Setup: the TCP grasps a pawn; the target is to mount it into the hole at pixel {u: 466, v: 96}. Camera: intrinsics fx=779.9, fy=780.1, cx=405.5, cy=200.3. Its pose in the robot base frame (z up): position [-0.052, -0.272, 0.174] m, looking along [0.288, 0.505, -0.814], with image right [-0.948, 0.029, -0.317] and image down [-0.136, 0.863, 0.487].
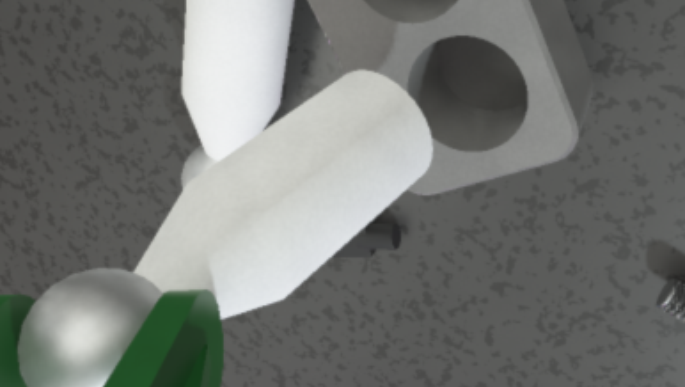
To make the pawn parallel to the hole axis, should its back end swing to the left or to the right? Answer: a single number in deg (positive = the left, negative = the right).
-18

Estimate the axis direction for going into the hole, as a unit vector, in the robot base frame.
[0.00, 0.00, -1.00]

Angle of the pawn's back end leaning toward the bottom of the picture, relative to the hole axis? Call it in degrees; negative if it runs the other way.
8

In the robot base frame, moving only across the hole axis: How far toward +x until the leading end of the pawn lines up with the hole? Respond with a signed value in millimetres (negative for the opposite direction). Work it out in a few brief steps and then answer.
Move to the right ≈ 11.7 mm, along [-1.00, 0.03, 0.00]
Move toward the bottom of the picture ≈ -1.4 mm, along [0.03, 1.00, 0.00]
x: 11.7 × -1.0 + -1.4 × 0.03 = -11.7 mm
Answer: -11.7

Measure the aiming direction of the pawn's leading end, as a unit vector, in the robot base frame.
[-0.31, -0.13, -0.94]
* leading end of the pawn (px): [382, 126]
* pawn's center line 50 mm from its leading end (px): [170, 292]
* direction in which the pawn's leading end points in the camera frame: [0.59, -0.53, 0.61]
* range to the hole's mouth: 15.2 cm
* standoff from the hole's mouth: 15.3 mm
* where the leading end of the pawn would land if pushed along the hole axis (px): [408, 95]
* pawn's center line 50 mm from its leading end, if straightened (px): [250, 284]
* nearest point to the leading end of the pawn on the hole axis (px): [444, 128]
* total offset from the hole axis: 11.8 mm
